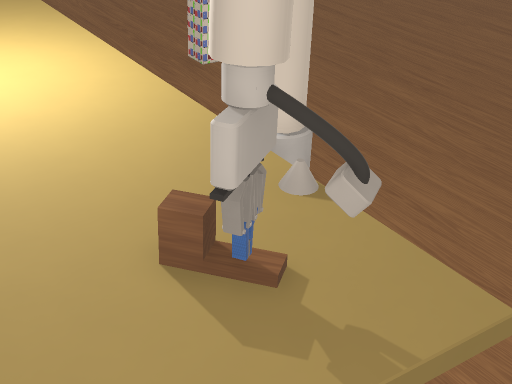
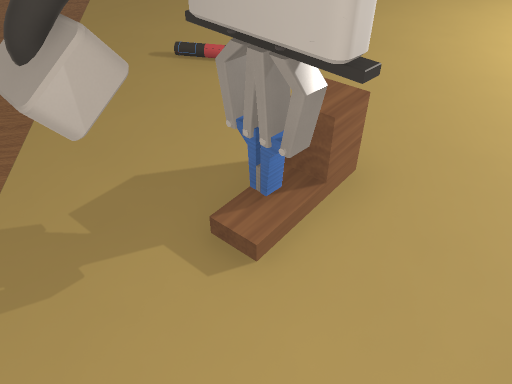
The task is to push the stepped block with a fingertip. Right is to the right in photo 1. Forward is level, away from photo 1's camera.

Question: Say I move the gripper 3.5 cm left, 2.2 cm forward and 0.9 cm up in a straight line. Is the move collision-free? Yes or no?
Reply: No
